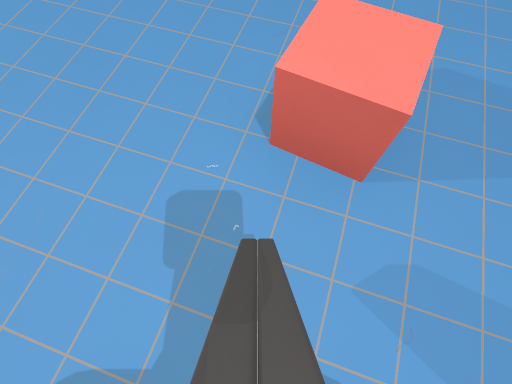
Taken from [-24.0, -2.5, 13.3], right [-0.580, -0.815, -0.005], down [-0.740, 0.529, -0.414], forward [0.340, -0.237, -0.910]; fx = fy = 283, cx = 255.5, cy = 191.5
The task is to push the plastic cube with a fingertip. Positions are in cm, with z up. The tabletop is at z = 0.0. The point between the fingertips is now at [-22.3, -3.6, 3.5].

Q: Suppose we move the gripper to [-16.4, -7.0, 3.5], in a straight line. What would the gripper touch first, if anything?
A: Nothing

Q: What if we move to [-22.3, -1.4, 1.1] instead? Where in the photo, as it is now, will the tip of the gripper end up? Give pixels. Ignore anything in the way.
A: [211, 302]
